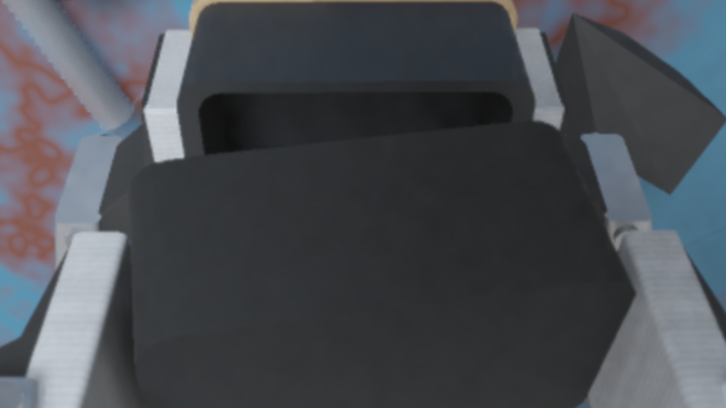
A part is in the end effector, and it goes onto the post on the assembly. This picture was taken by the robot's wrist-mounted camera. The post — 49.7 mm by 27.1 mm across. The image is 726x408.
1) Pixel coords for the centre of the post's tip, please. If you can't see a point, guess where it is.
[354, 164]
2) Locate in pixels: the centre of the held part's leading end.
[349, 225]
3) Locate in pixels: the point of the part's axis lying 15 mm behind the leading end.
[371, 319]
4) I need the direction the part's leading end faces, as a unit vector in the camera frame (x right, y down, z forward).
[-0.17, -0.81, 0.57]
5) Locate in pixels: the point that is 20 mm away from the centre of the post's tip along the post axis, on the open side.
[357, 255]
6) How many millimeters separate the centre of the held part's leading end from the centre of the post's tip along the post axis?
17.3 mm
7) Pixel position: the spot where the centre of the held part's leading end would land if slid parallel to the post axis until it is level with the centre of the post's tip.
[347, 149]
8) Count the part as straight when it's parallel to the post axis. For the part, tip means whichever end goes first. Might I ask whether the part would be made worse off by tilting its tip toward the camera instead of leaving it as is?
Yes
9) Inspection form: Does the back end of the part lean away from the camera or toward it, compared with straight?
The back end leans 9° away from the camera.
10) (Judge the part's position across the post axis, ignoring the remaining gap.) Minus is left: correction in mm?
1.0 mm
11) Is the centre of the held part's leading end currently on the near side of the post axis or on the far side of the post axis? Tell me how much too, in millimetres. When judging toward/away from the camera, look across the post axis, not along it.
2.7 mm to the near side
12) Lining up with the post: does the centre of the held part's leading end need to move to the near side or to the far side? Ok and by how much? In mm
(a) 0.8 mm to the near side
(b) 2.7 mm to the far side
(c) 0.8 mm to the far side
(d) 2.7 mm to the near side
b
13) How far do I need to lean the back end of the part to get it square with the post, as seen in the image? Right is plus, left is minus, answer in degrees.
-9°
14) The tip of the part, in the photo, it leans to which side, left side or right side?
left
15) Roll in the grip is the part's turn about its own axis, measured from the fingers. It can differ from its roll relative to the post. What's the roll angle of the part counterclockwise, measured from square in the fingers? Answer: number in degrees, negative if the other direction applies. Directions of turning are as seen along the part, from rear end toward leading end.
-1
